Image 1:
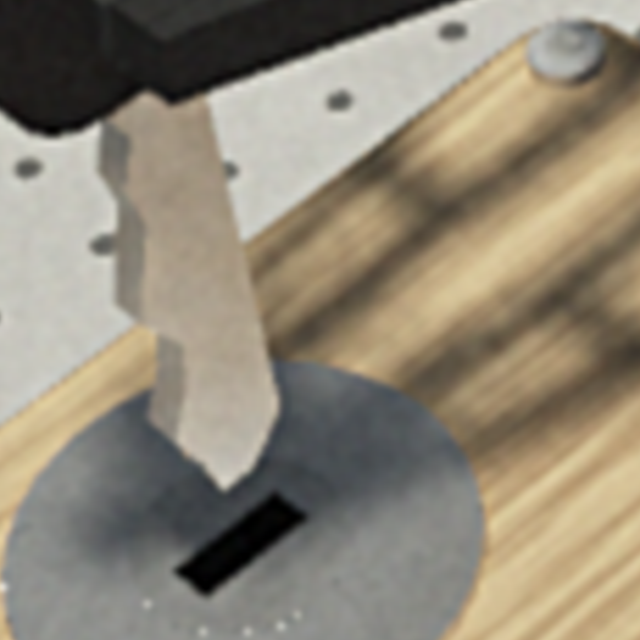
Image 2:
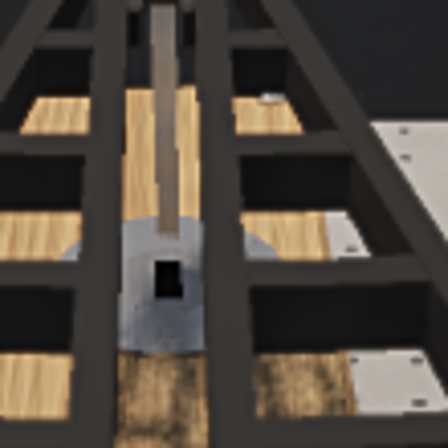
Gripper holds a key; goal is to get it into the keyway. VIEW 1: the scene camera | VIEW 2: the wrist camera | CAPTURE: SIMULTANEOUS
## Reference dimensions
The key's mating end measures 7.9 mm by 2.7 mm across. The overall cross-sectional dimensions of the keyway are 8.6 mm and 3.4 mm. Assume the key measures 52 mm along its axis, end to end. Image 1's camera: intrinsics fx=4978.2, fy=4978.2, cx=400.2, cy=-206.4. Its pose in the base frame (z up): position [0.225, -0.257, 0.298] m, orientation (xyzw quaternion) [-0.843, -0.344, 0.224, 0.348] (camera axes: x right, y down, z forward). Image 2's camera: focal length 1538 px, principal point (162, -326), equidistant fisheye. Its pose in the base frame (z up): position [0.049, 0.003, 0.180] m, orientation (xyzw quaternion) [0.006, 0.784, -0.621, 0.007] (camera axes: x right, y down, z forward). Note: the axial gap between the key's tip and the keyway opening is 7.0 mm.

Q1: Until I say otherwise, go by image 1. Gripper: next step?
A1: It's lined up and straight, so guide it straight in.
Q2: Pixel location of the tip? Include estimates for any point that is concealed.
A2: (223, 466)
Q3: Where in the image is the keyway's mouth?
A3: (241, 544)
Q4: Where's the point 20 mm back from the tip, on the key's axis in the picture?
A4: (168, 241)
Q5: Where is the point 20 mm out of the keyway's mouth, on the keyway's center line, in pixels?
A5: (186, 326)
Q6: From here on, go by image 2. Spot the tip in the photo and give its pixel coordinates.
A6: (169, 235)
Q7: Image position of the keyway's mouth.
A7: (168, 279)
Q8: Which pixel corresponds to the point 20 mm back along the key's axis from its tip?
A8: (165, 96)
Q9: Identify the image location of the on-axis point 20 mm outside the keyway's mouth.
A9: (165, 145)
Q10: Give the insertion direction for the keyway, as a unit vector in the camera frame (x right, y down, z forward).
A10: [0.02, 0.97, 0.23]
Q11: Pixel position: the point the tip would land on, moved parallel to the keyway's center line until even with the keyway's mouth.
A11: (170, 280)
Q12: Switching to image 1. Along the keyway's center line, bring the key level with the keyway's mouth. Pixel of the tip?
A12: (242, 541)
